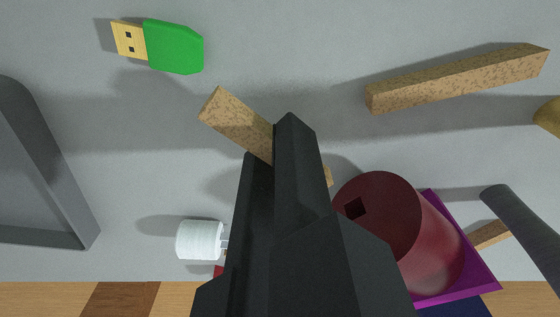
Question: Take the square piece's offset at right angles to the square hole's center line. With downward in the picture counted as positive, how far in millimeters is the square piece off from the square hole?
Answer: -2.7 mm

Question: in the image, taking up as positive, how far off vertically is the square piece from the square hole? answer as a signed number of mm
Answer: +2.7 mm

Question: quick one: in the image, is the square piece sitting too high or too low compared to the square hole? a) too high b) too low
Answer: a

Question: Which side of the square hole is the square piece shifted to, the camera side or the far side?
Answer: The camera side, 1.6 mm.

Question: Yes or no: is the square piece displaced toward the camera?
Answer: Yes
